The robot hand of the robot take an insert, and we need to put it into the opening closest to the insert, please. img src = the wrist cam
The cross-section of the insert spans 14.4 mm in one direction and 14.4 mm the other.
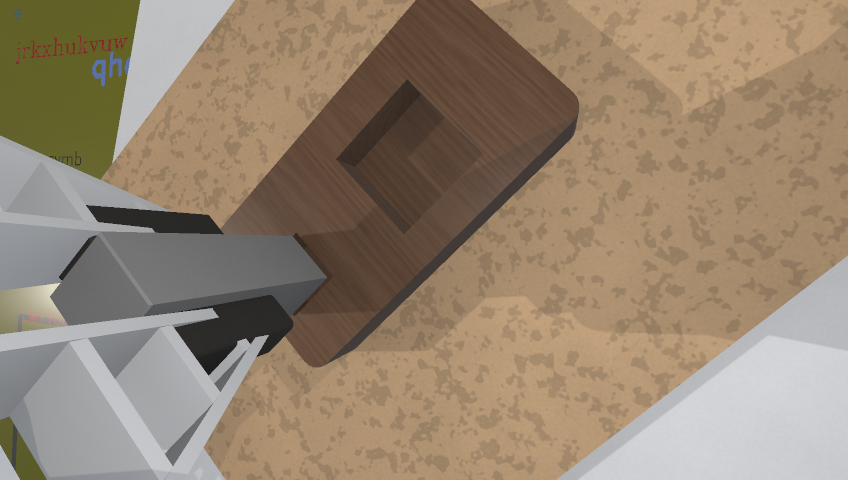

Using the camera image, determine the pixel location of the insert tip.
(292, 275)

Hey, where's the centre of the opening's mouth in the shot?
(295, 274)

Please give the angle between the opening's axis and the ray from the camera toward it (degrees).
33°

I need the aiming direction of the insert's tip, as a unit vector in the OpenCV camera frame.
[0.28, 0.00, 0.96]

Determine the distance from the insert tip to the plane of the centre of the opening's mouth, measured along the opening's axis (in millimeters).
1 mm

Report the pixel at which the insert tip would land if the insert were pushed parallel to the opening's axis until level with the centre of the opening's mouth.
(295, 275)

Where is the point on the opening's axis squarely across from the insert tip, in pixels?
(292, 274)

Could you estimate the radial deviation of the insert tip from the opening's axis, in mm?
0 mm
